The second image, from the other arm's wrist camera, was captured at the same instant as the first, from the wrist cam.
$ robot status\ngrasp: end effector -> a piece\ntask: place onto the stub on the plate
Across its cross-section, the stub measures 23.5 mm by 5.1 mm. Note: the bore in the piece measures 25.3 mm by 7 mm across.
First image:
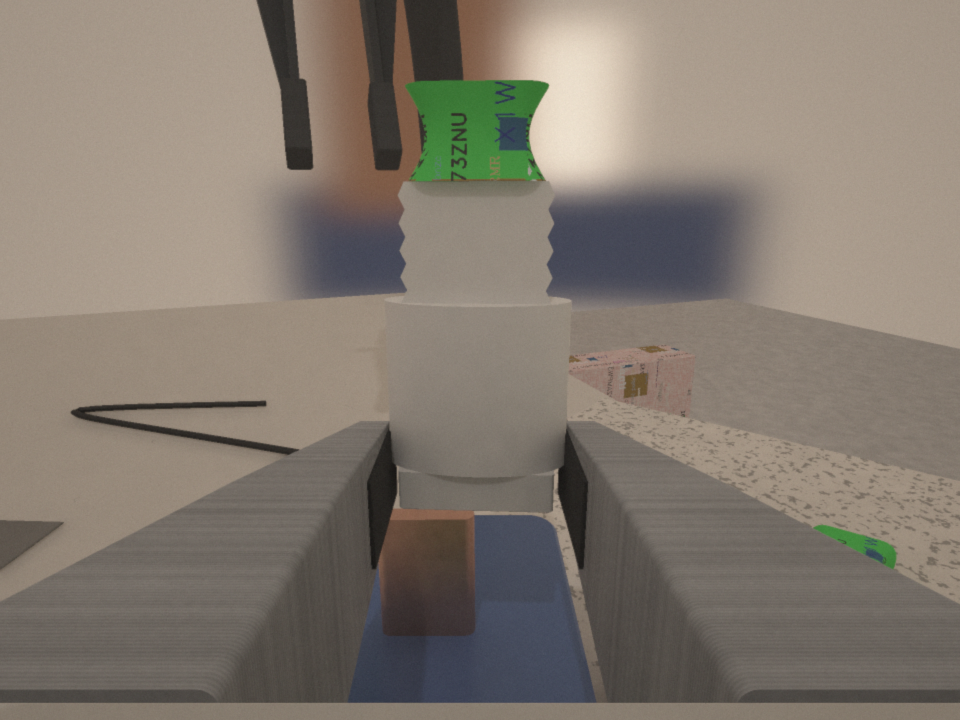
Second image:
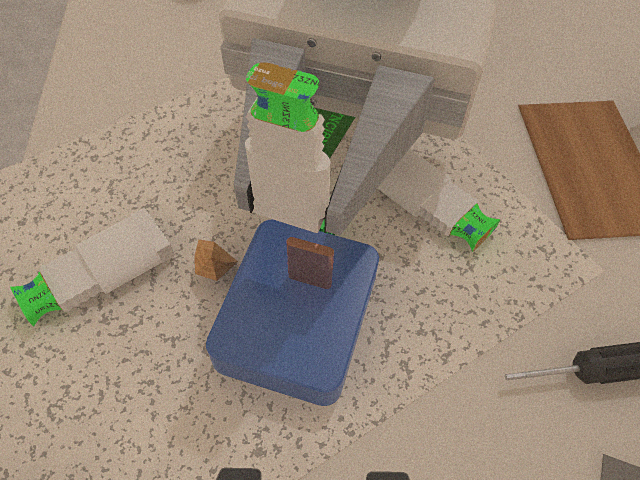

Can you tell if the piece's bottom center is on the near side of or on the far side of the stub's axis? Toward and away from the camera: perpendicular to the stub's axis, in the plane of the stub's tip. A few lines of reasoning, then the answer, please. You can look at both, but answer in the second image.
The second image: bottom at (291, 212), stub at (310, 246)
The first image: bottom at (477, 495), stub at (424, 513)
Let g be the gap along the axis, d the offset away from the second image's camera, and s the offset to the right in the second image
s ≈ -8.7 mm
In the second image it looks 16.0 mm out along the axis: 0.53 g + 0.84 d + 0.03 s = 16.0
In the first image it looks 3.1 mm out along the axis: 0.86 g - 0.5 d - 0.12 s = 3.1
Solving: g = 10.0 mm, d = 13.1 mm
So: far side

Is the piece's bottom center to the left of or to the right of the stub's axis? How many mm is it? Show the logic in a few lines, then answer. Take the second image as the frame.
Bottom at (291, 212), stub at (310, 246)
Gap along the axis ≈ 9.9 mm
Pushed straight on, it lands at (291, 224)
Its miss has a component of 18.1 px left
Scale that way ≈ 2.08 px/mm
Offset = 18.1 / 2.08 = 8.7 mm
So: left, 8.7 mm

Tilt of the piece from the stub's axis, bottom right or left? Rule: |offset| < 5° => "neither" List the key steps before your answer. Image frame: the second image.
Bottom at (291, 212)
50 mm back along its center line: (286, 140)
If it were straight, that would be at (288, 139)
The difference has a component of 1.5 px left
At about 2.51 px/mm, that's 1.5 / 2.51 = 0.6 mm
Its rear end leans asin(0.6 / 50) = 1° that way, so its bottom points right
So: neither

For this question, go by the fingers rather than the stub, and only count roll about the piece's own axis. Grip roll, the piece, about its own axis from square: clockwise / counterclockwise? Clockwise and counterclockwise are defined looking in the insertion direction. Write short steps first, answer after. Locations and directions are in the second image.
Across its bottom, its midline runs from (260, 202) to (322, 222)
Square in the fingers, that would run from (259, 204) to (323, 221)
So it's rolled about 3° clockwise
So: clockwise

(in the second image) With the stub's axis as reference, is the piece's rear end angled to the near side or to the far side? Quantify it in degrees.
near side, 1°

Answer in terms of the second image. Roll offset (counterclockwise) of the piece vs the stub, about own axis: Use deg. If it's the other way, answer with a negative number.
-3

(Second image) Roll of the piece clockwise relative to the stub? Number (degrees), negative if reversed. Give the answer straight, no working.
3
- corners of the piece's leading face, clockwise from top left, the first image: (409, 479), (548, 483), (553, 513), (398, 509)
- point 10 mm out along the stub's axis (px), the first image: (423, 475)
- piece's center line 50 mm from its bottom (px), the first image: (477, 263)
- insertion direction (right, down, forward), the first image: [0.01, 0.96, 0.28]
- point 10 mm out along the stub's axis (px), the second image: (310, 234)
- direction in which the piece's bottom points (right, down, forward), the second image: [-0.01, 0.53, 0.85]
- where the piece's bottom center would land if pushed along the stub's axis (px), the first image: (477, 535)
